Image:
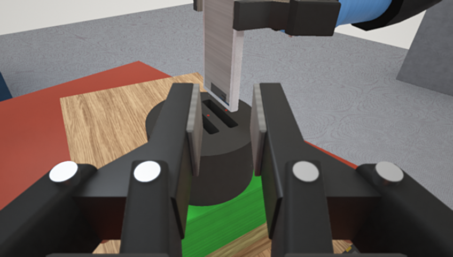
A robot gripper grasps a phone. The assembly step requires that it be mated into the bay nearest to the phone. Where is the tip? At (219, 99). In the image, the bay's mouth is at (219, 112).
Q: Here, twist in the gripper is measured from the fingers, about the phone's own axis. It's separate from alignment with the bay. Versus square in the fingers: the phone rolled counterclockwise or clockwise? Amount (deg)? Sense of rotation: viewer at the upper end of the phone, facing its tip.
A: 0°

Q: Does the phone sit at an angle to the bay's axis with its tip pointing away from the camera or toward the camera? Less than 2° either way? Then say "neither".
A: neither
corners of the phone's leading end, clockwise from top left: (204, 89), (208, 88), (236, 111), (231, 112)
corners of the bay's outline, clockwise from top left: (201, 101), (209, 98), (239, 125), (229, 128)
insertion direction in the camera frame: [-0.05, 0.81, 0.58]
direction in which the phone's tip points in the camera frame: [-0.05, 0.81, 0.58]
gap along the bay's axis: 13 mm
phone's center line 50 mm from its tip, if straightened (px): (221, 42)
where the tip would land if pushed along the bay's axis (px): (218, 112)
